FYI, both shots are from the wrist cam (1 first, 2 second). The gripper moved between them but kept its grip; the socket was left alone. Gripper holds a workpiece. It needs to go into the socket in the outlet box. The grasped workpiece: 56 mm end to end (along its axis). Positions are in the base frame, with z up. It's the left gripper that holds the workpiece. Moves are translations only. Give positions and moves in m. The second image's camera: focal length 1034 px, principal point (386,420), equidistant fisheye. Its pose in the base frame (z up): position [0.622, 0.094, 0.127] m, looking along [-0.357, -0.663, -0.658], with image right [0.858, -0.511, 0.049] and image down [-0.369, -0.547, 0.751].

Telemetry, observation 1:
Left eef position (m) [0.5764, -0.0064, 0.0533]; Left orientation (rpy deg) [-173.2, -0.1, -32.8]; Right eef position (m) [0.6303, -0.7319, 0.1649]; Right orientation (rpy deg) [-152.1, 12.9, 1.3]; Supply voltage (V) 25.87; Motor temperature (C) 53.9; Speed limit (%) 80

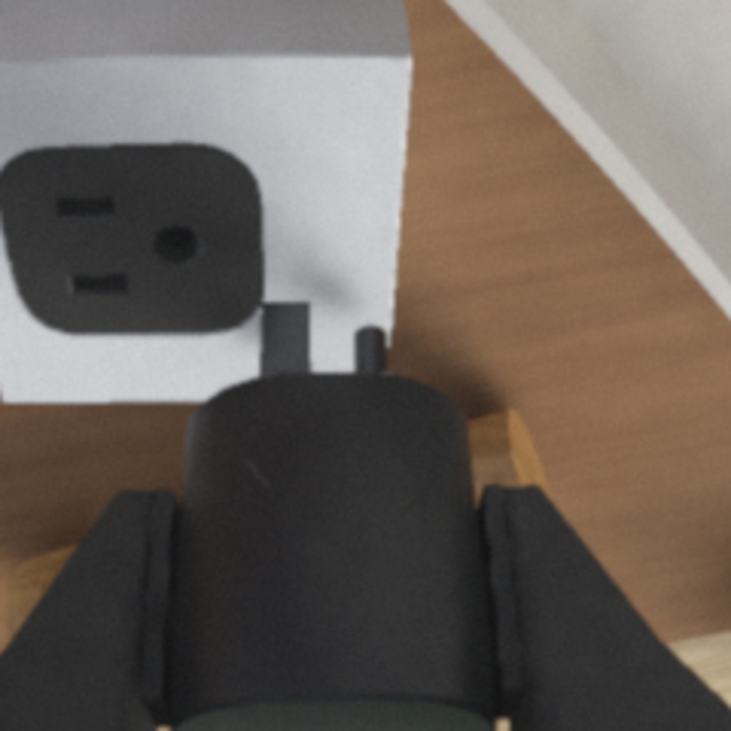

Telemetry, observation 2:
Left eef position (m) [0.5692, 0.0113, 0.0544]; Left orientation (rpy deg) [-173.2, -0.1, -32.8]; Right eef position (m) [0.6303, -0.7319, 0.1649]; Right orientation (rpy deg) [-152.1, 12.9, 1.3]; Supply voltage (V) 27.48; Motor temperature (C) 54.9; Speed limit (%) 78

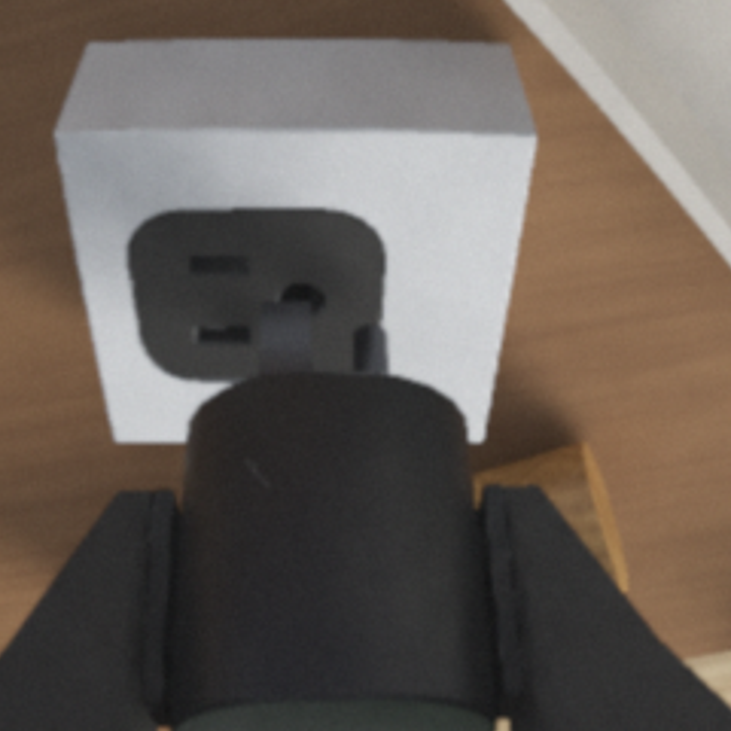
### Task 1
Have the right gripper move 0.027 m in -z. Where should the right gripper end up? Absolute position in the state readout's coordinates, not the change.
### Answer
[0.6303, -0.7319, 0.1379]
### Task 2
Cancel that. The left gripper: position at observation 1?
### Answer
[0.5764, -0.0064, 0.0533]
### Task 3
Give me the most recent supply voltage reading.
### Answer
27.48 V
